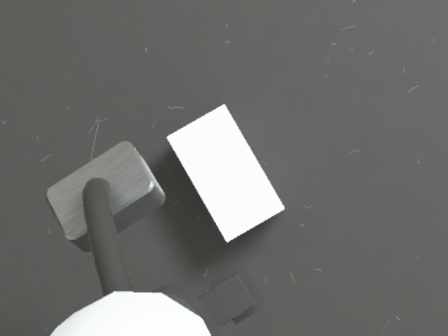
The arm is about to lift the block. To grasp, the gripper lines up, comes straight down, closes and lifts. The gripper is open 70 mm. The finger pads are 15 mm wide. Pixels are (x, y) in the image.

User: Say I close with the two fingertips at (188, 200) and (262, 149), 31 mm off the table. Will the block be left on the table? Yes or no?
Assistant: No
